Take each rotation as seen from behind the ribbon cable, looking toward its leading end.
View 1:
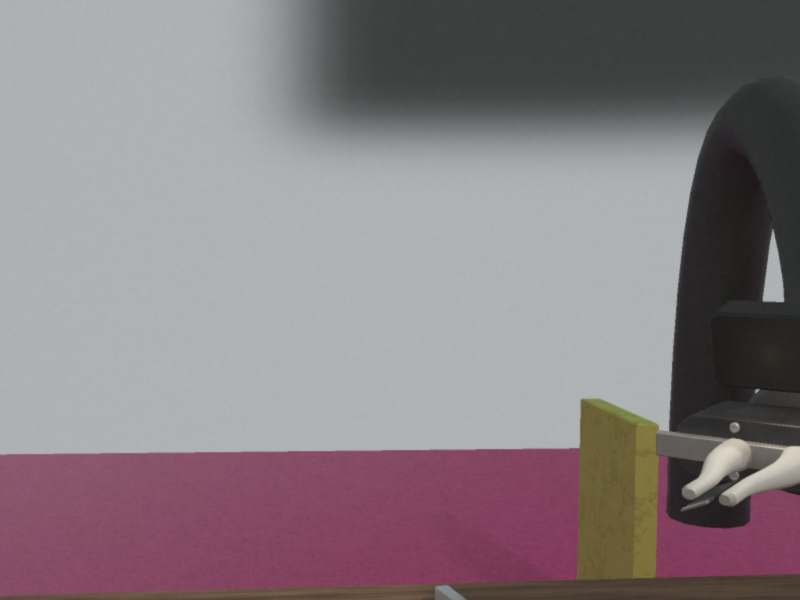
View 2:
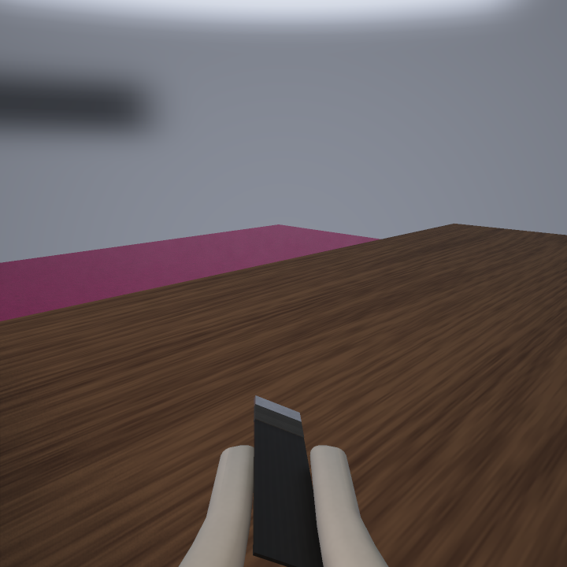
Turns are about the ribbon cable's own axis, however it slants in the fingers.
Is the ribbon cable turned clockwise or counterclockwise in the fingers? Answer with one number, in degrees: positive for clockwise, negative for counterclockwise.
24.8
